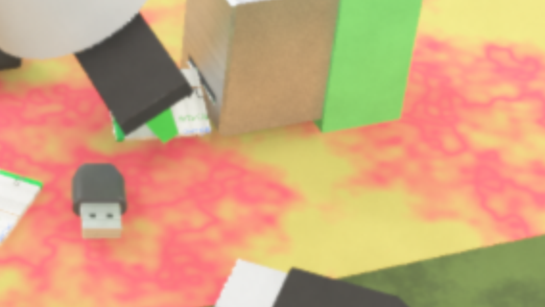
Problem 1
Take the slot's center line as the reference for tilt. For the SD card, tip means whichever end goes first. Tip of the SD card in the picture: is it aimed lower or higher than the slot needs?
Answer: lower

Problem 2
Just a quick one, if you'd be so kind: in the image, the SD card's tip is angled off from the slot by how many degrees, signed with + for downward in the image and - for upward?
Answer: +5°

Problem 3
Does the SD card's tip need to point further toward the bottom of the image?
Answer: No

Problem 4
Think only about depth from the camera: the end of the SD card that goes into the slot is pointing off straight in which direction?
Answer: Toward the camera

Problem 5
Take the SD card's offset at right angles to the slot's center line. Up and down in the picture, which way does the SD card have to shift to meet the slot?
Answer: Up

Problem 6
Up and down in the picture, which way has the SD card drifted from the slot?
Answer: Down

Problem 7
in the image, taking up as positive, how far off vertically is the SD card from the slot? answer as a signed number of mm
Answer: -7.3 mm
